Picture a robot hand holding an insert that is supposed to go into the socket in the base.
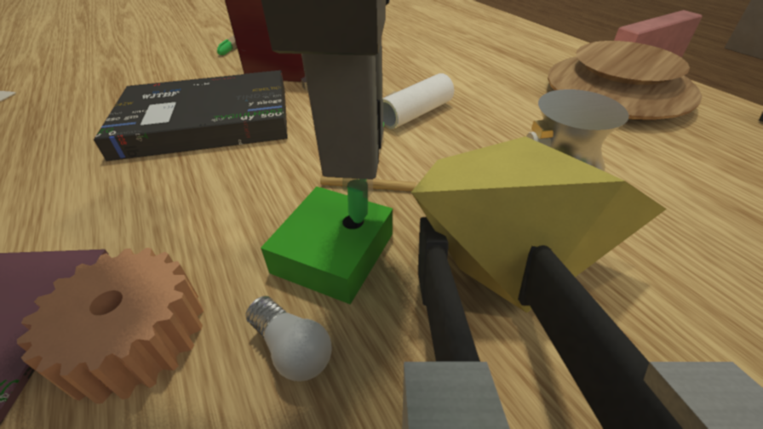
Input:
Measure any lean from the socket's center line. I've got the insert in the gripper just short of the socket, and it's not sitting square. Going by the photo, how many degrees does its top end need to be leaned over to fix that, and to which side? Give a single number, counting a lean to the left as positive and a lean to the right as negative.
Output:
3°
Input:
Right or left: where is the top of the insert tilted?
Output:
right
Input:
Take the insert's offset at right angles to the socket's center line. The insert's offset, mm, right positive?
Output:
2 mm
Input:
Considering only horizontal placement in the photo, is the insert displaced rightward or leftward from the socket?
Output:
It's displaced rightward.
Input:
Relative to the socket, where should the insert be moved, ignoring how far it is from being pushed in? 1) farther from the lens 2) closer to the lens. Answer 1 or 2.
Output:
1
